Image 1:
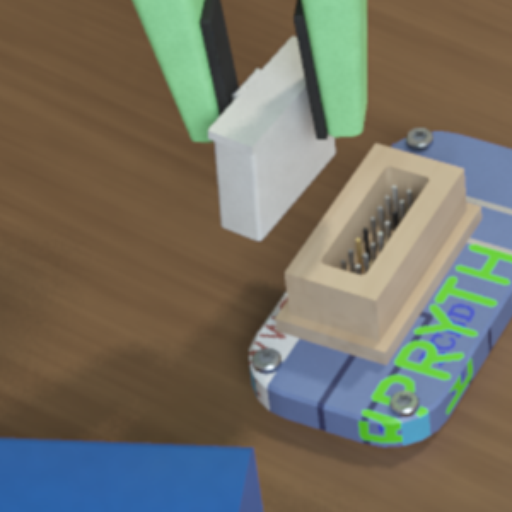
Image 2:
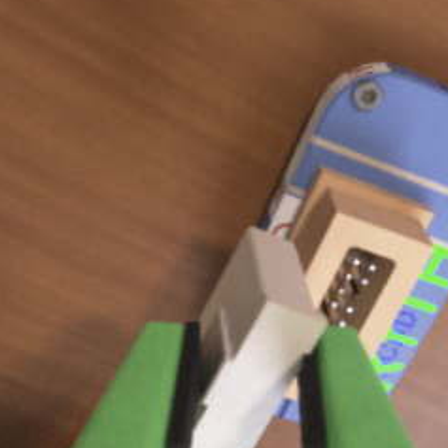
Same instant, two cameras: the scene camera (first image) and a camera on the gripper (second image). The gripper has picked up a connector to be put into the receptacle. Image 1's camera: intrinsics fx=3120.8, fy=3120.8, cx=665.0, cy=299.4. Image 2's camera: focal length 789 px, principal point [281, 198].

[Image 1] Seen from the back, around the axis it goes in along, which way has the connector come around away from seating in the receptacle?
Clockwise
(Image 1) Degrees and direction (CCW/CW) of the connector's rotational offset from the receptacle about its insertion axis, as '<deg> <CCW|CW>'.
4 CW
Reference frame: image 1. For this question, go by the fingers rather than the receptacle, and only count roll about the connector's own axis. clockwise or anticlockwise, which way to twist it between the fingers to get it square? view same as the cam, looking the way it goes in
anticlockwise
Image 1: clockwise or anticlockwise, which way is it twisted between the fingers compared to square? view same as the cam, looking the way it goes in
clockwise
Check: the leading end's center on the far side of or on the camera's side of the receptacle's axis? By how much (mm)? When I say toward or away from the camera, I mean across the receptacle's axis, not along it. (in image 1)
far side, 8.3 mm
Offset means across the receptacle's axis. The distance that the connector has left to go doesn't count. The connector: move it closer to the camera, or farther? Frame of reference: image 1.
Closer
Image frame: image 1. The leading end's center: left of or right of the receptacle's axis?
left
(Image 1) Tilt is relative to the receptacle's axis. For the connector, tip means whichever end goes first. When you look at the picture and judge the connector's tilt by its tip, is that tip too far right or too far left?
The tip is too far left.
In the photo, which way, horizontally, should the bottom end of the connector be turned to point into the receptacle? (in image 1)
Right
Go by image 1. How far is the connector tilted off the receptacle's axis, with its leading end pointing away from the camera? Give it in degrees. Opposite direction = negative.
0
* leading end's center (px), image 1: [279, 189]
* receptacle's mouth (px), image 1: [375, 219]
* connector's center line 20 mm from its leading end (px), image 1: [273, 108]
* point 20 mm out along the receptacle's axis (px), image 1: [367, 138]
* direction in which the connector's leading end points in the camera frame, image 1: [-0.04, 0.70, 0.72]
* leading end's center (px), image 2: [235, 301]
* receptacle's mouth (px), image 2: [339, 319]
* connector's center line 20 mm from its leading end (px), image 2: [247, 375]
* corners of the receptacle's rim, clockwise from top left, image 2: [350, 244], [398, 261], [329, 388], [283, 374]
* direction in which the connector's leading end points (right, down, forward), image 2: [-0.13, -0.41, 0.90]
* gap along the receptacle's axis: 2.3 mm
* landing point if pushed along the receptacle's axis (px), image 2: [235, 294]
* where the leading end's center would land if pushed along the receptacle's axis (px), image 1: [280, 198]
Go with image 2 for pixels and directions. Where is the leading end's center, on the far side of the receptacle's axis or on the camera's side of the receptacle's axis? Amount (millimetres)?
camera's side, 8.6 mm
